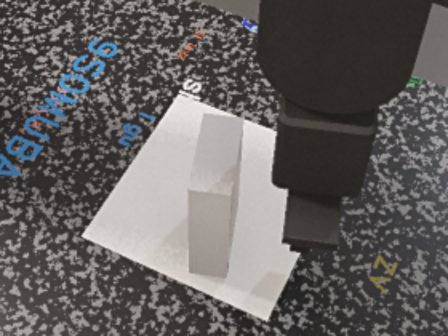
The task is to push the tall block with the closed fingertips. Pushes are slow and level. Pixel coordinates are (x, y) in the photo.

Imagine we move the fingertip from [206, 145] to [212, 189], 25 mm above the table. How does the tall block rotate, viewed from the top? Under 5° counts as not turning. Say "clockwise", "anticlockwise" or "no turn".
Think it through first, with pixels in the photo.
In the photo, it goes mostly down.
The center of mass is at [215, 198]. Projected to the push's height, it's at [214, 213].
The push's line passes through the center of mass.
Pushing down, through the center of mass, slides it with almost no turn.
Answer: no turn
